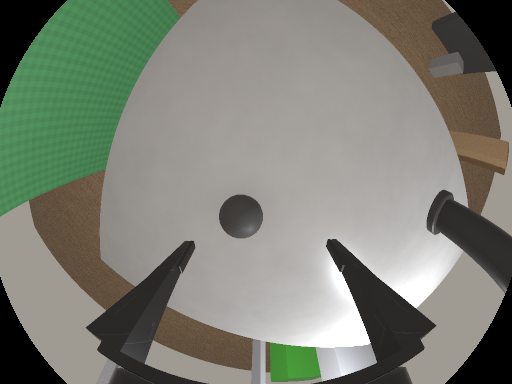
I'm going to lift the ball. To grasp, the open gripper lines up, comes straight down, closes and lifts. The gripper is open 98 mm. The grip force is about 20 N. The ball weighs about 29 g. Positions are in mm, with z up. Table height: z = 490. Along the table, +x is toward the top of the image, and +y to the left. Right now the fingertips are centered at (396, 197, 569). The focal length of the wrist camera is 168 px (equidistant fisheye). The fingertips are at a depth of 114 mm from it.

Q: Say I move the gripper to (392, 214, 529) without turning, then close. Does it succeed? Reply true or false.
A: false

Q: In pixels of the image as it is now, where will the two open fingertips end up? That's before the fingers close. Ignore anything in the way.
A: (192, 223) and (294, 223)

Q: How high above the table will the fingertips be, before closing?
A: 39 mm
